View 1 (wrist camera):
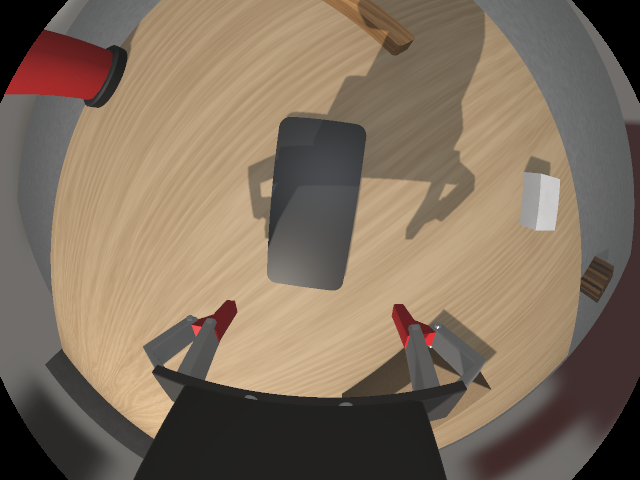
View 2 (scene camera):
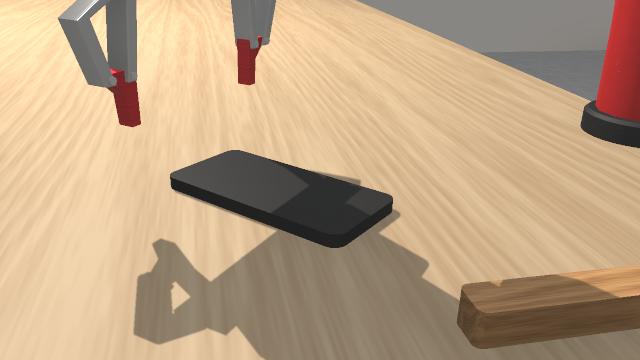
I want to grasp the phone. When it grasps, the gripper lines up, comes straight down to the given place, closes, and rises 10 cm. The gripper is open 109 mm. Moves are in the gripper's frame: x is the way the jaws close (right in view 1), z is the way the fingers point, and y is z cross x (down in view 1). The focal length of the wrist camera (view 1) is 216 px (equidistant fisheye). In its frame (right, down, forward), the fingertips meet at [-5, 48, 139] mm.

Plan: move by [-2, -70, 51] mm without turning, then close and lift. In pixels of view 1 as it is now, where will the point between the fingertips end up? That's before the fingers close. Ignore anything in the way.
[313, 196]

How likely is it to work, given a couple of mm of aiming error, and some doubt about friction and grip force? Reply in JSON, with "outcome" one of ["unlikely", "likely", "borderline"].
{"outcome": "likely"}
